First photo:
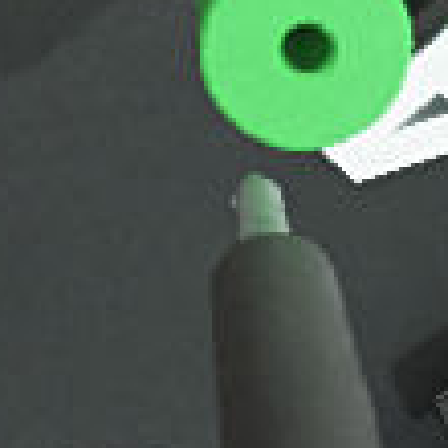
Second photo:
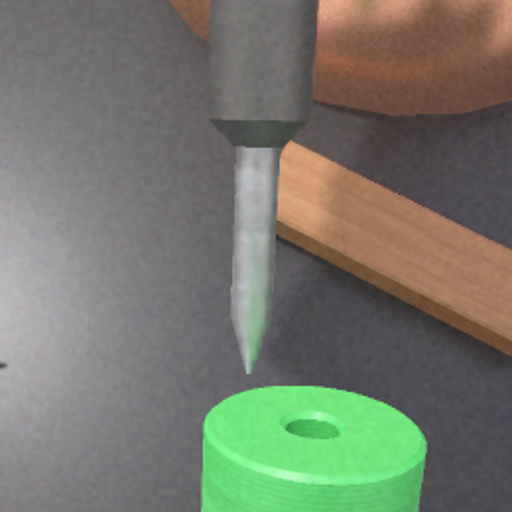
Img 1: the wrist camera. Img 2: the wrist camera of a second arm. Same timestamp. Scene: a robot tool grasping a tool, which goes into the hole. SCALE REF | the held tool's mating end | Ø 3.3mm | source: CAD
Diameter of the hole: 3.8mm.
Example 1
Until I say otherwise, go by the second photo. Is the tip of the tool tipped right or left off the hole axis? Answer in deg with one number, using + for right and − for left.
0
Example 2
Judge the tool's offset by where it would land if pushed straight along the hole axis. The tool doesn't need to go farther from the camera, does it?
No, it doesn't.
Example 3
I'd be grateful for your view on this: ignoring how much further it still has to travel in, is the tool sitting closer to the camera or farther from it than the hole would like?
farther
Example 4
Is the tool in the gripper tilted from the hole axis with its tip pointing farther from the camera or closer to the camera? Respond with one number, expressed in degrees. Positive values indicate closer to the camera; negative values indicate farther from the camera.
0
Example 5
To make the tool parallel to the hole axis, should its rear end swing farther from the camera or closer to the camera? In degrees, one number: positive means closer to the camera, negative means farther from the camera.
0
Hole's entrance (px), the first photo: [305, 50]
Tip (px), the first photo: [253, 175]
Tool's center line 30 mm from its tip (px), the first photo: [286, 365]
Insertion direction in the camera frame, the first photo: [0.02, -0.28, 0.96]
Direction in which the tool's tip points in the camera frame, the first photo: [0.01, -0.28, 0.96]
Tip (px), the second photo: [249, 373]
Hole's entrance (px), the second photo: [312, 424]
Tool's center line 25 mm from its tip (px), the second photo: [262, 53]
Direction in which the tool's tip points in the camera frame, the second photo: [-0.01, 0.95, 0.31]
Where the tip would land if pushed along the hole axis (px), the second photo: [248, 375]
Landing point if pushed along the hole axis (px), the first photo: [253, 175]
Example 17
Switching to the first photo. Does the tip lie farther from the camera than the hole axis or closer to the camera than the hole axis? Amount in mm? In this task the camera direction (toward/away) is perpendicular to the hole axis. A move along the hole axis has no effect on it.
Farther, 9 mm
